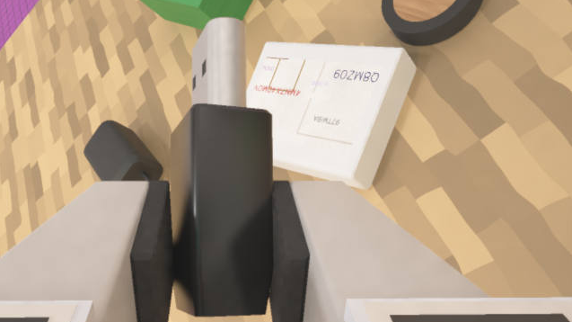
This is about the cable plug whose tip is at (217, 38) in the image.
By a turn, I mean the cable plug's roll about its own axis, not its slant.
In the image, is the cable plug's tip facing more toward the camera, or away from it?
away
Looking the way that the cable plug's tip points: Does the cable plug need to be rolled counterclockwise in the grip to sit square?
yes
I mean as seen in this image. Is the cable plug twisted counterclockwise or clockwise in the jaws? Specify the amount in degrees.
clockwise, 16°
